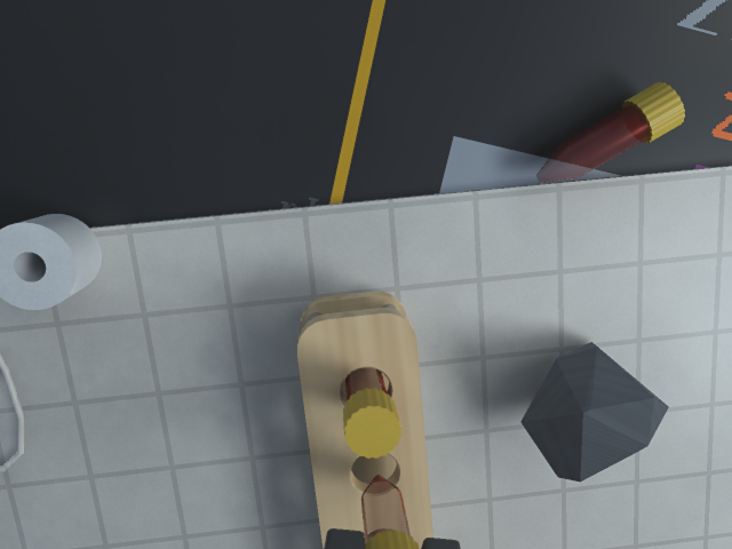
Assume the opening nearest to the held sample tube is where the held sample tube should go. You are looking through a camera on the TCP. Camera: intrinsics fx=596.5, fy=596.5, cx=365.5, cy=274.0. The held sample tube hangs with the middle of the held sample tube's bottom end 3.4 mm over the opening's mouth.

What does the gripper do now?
It's lined up and straight, so push it straight in.

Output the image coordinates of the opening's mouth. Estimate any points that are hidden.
(374, 473)

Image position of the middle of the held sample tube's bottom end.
(378, 479)

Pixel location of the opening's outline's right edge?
(398, 469)

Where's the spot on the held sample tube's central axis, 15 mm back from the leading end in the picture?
(383, 511)

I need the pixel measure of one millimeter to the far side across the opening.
3.1

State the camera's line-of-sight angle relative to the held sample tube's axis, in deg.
32.2

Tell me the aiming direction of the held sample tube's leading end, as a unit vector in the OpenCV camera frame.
[-0.07, -0.22, 0.97]

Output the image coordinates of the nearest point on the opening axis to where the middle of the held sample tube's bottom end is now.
(375, 479)

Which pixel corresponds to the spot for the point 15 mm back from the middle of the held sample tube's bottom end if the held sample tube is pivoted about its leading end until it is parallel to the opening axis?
(383, 511)

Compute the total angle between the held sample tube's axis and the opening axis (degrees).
0.1
